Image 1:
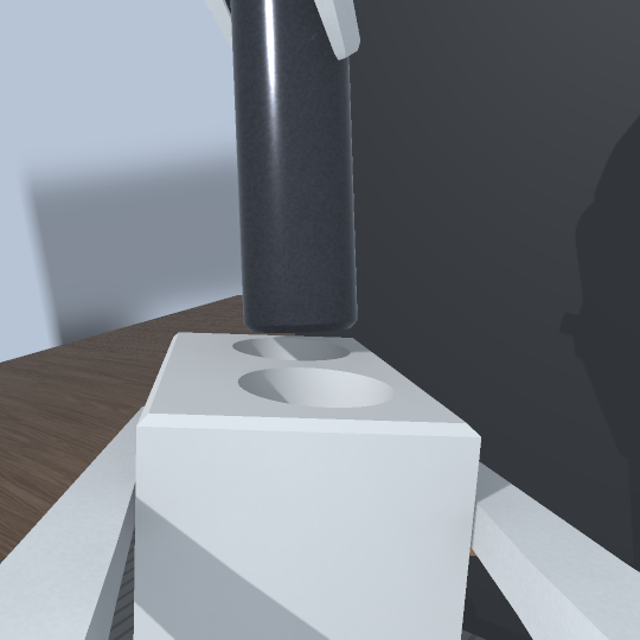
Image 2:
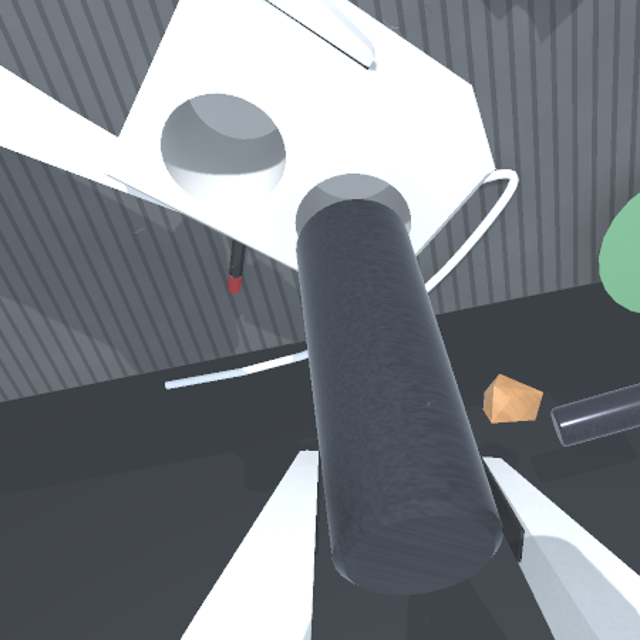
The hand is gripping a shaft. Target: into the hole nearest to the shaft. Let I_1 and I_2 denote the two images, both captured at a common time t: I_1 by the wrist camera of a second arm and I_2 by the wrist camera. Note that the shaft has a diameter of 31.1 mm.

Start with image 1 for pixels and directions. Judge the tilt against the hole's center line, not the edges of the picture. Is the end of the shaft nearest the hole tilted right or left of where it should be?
right
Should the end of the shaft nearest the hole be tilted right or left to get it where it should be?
left
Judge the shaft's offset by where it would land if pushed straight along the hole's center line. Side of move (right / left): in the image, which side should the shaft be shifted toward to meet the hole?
Left
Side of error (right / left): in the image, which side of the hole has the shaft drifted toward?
Right
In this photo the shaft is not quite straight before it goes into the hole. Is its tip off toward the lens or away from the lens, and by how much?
Toward the lens, 5.2°
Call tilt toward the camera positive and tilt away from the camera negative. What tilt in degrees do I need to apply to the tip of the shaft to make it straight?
-5.2°
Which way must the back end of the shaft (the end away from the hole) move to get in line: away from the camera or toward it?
Toward it
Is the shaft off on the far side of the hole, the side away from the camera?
Yes
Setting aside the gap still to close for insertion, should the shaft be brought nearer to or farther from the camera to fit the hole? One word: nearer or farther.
nearer
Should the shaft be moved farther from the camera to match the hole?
No
